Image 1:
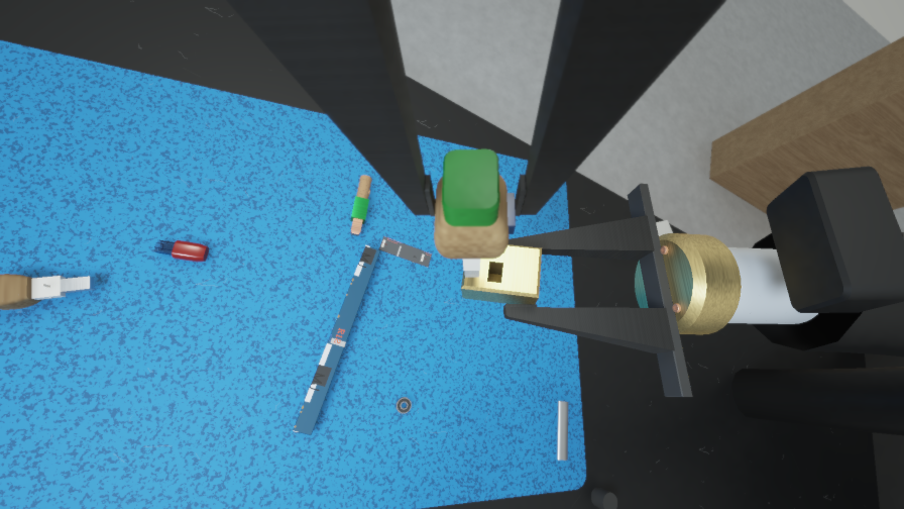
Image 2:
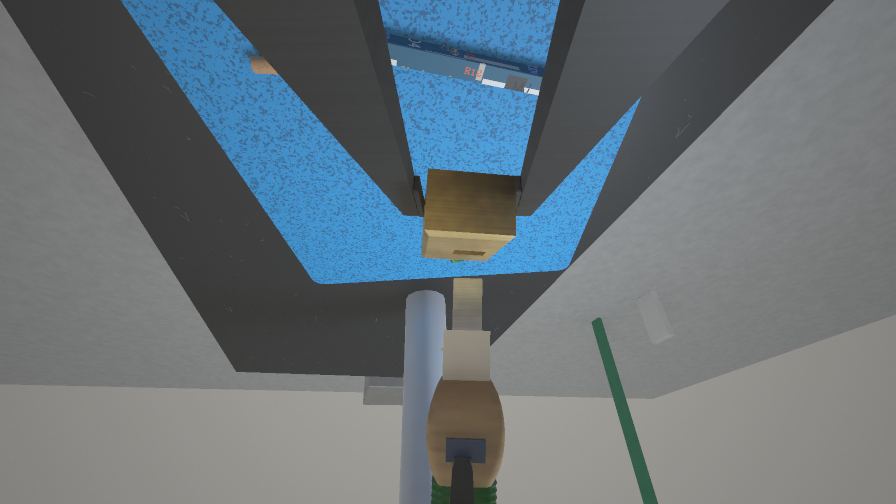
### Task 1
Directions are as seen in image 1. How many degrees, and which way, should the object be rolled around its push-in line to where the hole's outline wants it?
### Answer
7° clockwise.

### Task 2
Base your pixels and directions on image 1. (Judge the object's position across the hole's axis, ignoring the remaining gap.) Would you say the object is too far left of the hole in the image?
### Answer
Yes

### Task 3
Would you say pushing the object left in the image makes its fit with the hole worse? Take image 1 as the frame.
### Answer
Yes

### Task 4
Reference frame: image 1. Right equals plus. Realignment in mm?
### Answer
12 mm
